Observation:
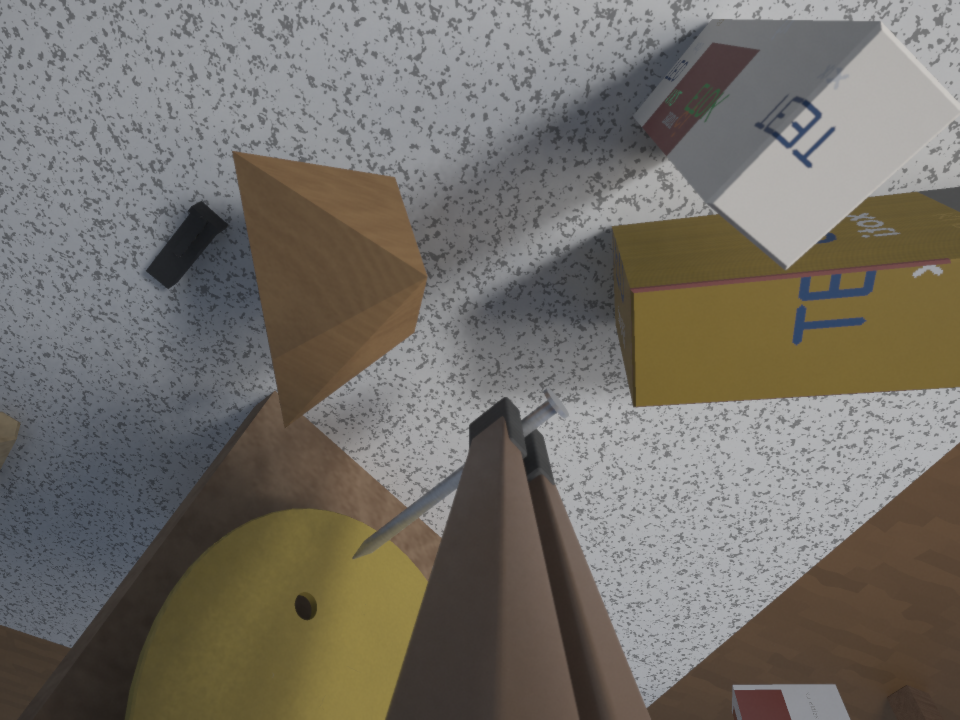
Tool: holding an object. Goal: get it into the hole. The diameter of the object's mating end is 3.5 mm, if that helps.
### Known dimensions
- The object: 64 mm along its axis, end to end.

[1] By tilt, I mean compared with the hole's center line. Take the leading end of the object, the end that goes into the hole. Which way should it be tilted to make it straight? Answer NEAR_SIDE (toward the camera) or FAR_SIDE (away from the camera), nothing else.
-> FAR_SIDE

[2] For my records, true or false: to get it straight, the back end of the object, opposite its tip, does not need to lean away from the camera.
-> True

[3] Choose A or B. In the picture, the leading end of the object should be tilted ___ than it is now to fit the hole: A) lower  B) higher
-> B

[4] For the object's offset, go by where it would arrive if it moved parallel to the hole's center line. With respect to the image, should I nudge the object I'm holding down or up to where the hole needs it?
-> down

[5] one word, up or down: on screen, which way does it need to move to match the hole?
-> down

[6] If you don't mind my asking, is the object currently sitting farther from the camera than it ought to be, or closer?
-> farther

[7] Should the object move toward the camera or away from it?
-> toward

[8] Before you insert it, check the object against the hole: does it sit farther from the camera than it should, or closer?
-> Farther
